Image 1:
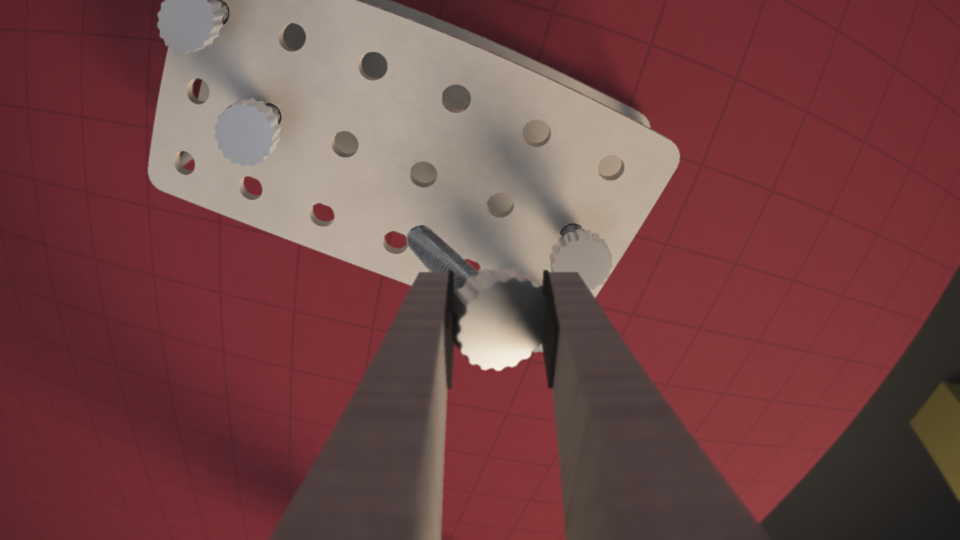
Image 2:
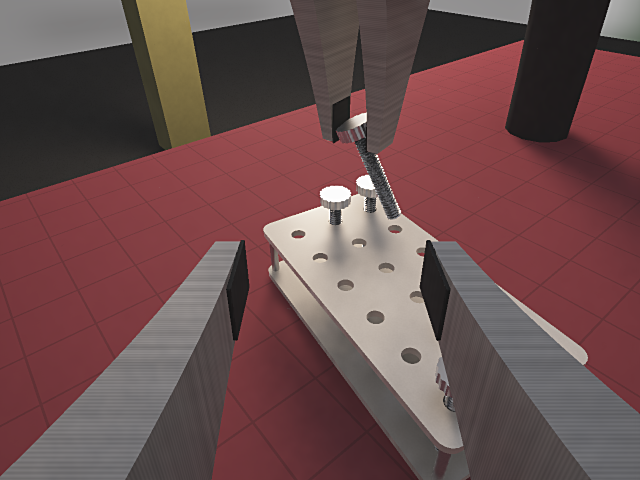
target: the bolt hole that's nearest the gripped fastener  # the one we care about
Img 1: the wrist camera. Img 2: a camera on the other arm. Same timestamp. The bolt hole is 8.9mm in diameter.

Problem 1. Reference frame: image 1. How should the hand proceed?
Tilt the gripped fastener's back end 20 deg to the left and 15 deg further from the camera, pivoting on its leading end. Move the gripped fastener 3 mm to the left and 6 mm nearer to the camera. Then push it straight in.
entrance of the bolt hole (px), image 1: (423, 174)
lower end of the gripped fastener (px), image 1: (419, 238)
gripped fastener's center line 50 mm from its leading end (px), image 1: (496, 316)
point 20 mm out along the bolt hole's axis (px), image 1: (416, 199)
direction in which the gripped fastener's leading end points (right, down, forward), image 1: [-0.39, -0.35, 0.85]
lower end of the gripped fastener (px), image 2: (394, 215)
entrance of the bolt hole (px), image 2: (386, 267)
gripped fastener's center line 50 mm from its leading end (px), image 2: (357, 130)
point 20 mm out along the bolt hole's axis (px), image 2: (389, 238)
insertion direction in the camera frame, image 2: [0.02, 0.80, 0.60]
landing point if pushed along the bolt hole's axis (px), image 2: (390, 260)
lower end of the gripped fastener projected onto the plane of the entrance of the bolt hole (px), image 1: (428, 194)
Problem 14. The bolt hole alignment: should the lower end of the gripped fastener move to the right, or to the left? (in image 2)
left
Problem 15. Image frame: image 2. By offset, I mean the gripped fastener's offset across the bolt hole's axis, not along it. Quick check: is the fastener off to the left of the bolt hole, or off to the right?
It's off to the right.
